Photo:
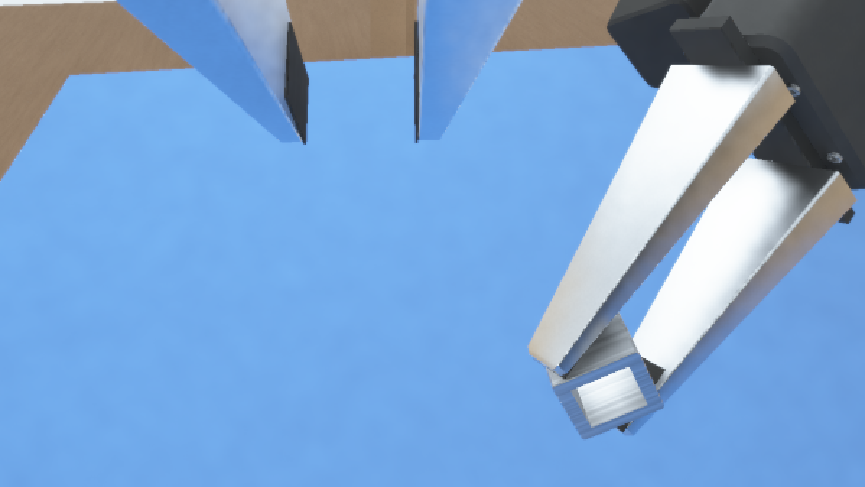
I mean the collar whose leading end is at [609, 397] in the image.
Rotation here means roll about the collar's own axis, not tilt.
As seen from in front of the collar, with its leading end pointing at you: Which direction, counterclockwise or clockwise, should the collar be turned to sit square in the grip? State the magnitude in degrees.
Counterclockwise, 14 deg
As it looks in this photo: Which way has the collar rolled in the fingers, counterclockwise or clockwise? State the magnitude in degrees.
Clockwise, 14 deg
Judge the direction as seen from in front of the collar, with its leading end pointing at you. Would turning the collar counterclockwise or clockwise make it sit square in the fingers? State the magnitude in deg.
Counterclockwise, 14 deg
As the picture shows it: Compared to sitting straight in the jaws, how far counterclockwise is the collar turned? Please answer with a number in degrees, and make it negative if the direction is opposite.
-14
